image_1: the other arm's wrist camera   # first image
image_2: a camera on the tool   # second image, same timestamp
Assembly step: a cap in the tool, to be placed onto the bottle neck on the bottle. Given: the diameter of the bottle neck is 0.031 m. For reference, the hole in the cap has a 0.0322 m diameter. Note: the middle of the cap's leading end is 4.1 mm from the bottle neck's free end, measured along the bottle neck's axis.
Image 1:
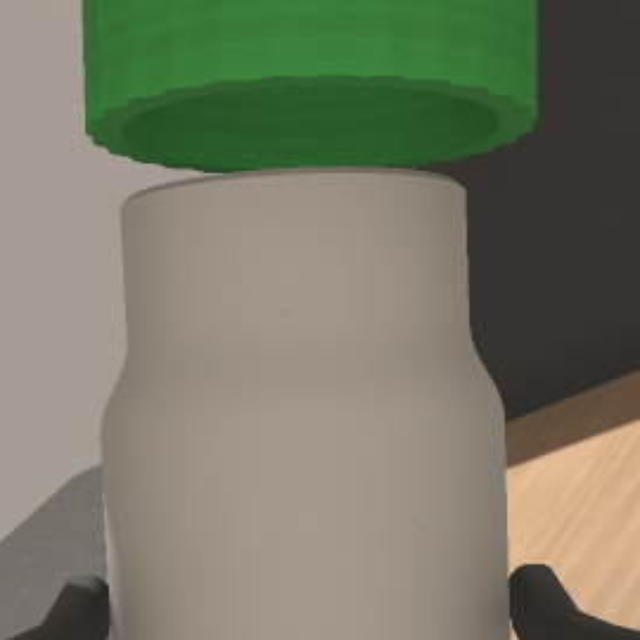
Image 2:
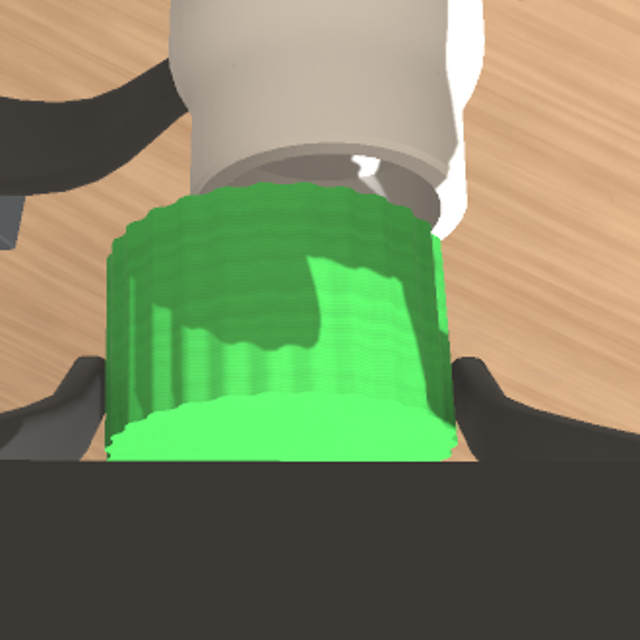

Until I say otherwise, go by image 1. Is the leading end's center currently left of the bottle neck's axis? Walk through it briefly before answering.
Leading end at (310, 132), bottle neck at (292, 195)
Gap along the axis ≈ 4.1 mm
Pushed straight on, it lands at (312, 182)
Its miss has a component of 20.7 px right
Scale that way ≈ 11.41 px/mm
Offset = 20.7 / 11.41 = 1.8 mm
=> No

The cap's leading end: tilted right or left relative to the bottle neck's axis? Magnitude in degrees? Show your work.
Leading end at (310, 132)
10 mm back along its center line: (308, 10)
If it were straight, that would be at (305, 10)
The difference has a component of 2.9 px right
At about 11.85 px/mm, that's 2.9 / 11.85 = 0.2 mm
Its back end leans asin(0.2 / 10) = 1° that way, so its leading end points left
=> Left, 1°

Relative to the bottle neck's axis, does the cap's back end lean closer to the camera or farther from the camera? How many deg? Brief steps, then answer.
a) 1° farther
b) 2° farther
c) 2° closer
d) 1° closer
Leading end at (310, 132)
10 mm back along its center line: (308, 10)
If it were straight, that would be at (305, 10)
The difference has a component of 0.9 px farther from the camera
At about 3.17 px/mm, that's 0.9 / 3.17 = 0.3 mm
Its back end leans asin(0.3 / 10) = 2° that way, so its leading end points closer to the camera
=> b

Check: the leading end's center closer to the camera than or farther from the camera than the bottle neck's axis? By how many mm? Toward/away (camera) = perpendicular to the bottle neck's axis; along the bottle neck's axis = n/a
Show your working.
Image 1: leading end at (310, 132), bottle neck at (292, 195)
Image 2: leading end at (274, 265), bottle neck at (327, 214)
Let g be the gap along the axis, d the offset away from image 1's camera, and s the offset to the right in image 1
s ≈ 1.8 mm
In image 1 it looks 5.1 mm out along the axis: 0.99 g - 0.15 d = 5.1
In image 2 it looks -6.1 mm across the axis (right is positive): 0.93 d + 0.36 s = -6.1
Solving: g = 4.1 mm, d = -7.3 mm
=> Closer, 7.3 mm
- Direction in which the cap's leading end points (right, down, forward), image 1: [0.02, 1.00, 0.09]
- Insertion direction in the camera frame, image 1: [0.05, 0.99, 0.12]
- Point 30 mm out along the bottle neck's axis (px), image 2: (329, 469)
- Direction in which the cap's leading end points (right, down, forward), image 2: [-0.03, -0.95, 0.33]
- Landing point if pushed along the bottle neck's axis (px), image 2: (274, 233)

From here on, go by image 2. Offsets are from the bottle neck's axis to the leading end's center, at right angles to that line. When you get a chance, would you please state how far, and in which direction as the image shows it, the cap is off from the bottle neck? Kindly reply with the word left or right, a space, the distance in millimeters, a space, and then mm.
left 6.0 mm

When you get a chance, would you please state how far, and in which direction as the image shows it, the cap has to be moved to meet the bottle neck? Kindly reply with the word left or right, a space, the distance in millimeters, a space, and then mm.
right 6.0 mm

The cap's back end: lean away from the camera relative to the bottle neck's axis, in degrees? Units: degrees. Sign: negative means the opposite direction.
1

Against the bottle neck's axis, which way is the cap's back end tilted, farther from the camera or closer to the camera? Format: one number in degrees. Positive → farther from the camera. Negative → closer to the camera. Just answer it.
1
